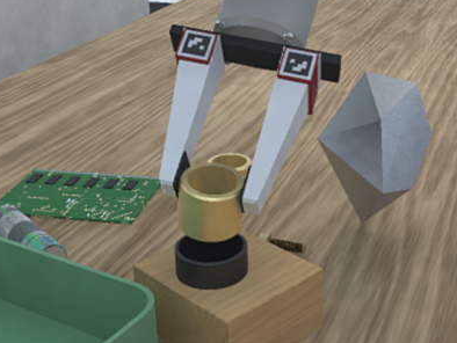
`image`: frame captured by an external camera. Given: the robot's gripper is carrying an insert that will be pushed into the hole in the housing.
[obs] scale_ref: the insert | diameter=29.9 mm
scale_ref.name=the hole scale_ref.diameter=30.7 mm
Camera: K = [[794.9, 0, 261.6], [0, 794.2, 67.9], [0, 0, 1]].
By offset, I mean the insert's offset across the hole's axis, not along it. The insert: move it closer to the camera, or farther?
Closer
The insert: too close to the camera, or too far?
Too far
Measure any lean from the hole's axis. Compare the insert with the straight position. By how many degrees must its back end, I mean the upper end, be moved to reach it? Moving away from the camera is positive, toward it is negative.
+10°
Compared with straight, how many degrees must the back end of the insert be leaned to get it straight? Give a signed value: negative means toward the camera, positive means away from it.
+10°
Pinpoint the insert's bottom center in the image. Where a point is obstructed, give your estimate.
(209, 221)
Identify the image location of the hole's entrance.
(211, 245)
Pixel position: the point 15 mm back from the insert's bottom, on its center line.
(211, 194)
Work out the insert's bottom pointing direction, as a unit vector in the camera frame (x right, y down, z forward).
[-0.09, 0.89, 0.44]
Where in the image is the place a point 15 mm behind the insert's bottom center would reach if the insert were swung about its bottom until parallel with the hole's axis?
(208, 191)
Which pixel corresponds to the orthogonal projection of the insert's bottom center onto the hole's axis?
(209, 224)
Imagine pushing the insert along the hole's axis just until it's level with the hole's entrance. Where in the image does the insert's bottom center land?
(210, 242)
